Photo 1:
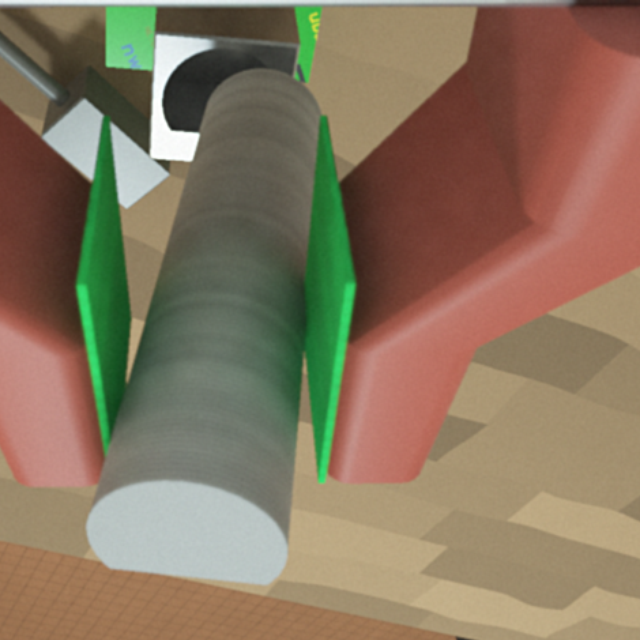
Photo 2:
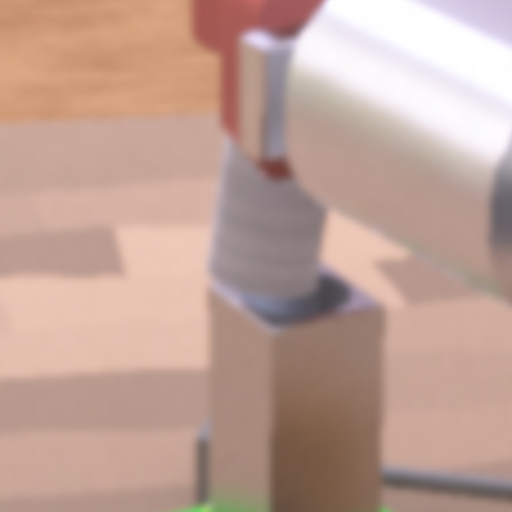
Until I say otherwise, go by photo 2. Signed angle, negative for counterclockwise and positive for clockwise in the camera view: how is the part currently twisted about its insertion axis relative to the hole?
-5°
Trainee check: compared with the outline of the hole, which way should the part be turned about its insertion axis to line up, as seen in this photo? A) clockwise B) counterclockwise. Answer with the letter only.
A
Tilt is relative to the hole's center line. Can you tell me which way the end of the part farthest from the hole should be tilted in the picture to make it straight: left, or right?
Left
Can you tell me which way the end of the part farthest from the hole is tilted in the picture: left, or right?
Right
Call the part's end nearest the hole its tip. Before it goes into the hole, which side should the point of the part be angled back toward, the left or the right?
It should be angled back toward the right.
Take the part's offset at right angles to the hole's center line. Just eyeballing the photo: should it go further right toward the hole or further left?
It should go further right.
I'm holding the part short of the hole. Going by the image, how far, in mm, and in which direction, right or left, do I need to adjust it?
6 mm, right
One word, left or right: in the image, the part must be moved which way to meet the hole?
right
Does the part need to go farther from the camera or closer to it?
Farther from the camera, by 3 mm.
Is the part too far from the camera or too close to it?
Too close to the camera, by 3 mm.
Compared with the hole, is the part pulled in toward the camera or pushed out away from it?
Pulled in
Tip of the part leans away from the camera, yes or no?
No
